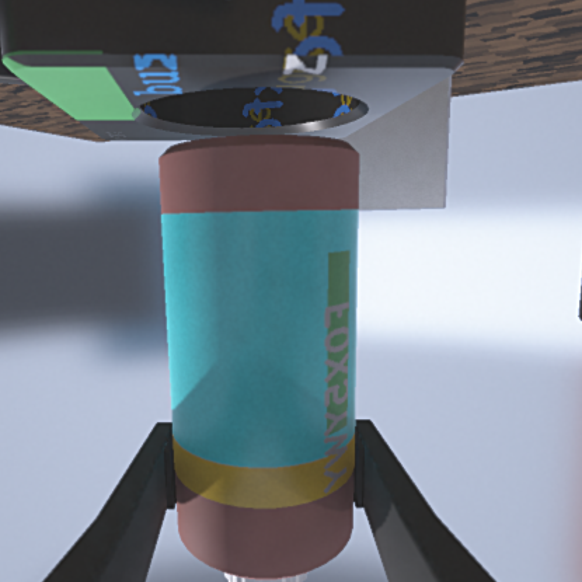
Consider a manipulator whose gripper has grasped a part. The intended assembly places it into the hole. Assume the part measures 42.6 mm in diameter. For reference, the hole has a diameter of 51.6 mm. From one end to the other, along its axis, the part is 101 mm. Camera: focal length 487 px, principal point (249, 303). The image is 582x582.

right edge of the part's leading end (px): (348, 147)
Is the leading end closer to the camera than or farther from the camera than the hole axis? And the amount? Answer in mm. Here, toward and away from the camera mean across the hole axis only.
14.3 mm closer
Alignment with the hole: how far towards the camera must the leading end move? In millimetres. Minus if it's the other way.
-14.3
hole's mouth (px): (250, 117)
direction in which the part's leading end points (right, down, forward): [-0.02, -0.98, -0.18]
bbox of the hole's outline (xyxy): [140, 90, 359, 135]
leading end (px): (258, 149)
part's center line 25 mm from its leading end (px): (260, 265)
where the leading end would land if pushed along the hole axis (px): (257, 103)
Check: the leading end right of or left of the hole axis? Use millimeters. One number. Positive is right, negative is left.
+1.7
